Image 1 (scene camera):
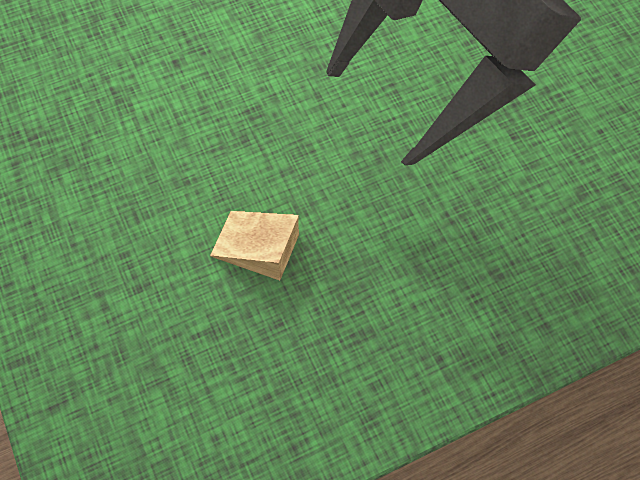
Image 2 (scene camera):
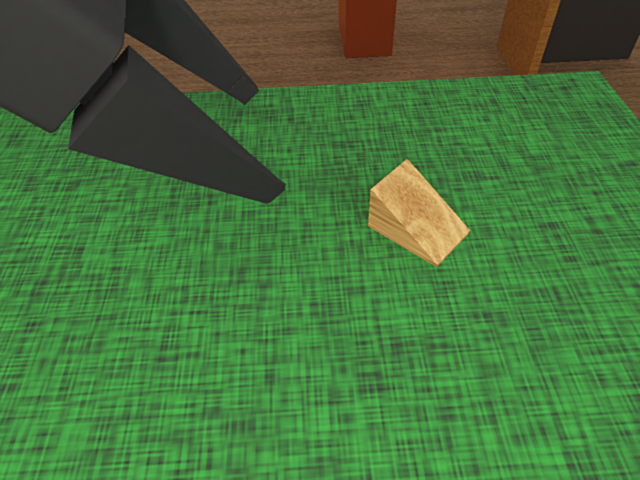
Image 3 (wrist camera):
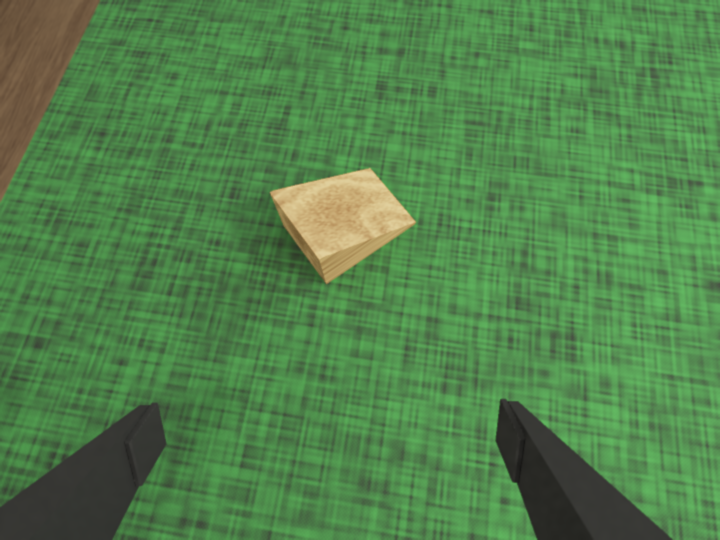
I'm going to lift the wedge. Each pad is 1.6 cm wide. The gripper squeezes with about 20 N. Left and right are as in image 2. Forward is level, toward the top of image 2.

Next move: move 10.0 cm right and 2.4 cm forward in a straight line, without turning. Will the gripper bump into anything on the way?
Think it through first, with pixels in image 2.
Path of the gripper's tip: (263, 140) to (405, 117)
Height above the table: 12.1 cm to 12.1 cm
Nothing is in the way.
Answer: No.
